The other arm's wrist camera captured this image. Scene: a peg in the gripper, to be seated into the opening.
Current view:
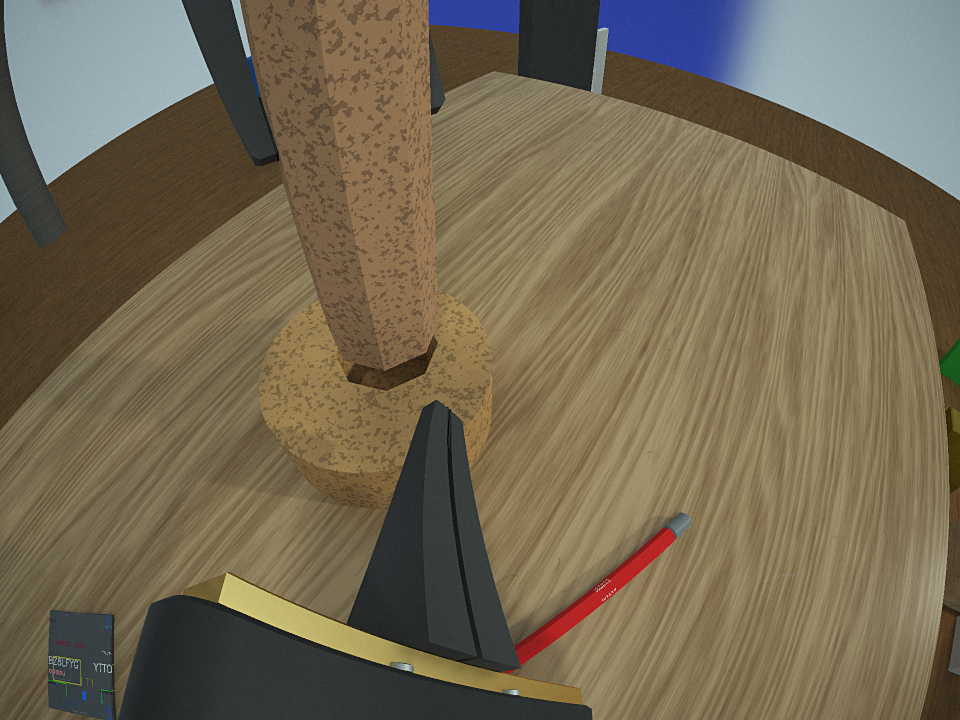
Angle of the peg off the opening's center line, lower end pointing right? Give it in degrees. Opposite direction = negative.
-1
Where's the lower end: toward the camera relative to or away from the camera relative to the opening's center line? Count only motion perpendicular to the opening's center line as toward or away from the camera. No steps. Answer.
Toward
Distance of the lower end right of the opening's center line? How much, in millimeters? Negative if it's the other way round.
1.3
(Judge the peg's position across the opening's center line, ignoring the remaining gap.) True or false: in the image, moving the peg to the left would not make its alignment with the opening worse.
True
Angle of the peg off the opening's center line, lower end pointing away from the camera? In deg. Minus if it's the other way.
5
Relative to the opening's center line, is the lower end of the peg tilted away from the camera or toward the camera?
Away
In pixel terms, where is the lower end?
(383, 323)
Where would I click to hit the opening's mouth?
(386, 348)
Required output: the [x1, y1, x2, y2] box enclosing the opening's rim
[337, 312, 436, 389]
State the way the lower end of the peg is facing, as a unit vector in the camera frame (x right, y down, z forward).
[-0.03, 0.56, 0.83]
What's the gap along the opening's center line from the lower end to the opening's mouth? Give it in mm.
33.7 mm
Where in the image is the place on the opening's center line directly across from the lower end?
(372, 290)
